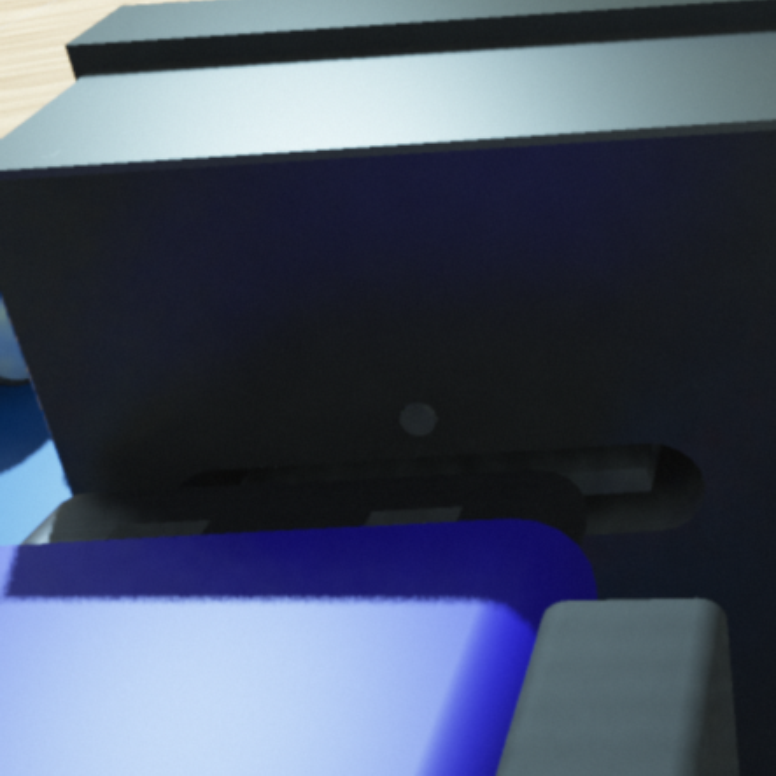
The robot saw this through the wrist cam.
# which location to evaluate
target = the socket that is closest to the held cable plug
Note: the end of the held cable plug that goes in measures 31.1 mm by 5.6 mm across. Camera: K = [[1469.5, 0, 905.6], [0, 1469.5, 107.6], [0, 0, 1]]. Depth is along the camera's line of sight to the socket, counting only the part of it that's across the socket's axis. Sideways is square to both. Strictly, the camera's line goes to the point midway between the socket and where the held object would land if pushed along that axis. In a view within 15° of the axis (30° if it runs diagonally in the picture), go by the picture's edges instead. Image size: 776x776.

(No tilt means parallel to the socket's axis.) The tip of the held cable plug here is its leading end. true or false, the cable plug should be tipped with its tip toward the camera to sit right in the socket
true
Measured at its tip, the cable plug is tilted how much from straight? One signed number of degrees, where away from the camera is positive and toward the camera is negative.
+10°
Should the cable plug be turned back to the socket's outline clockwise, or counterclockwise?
counterclockwise
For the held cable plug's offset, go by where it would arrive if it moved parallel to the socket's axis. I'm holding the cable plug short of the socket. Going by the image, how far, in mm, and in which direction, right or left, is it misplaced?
5.6 mm, left
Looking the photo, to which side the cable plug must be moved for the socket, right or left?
Right
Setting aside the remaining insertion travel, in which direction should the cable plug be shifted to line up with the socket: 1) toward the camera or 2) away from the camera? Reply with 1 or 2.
1
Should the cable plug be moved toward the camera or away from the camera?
toward the camera
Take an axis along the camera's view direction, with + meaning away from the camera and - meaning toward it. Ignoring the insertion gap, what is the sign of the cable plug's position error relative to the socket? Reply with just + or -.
+
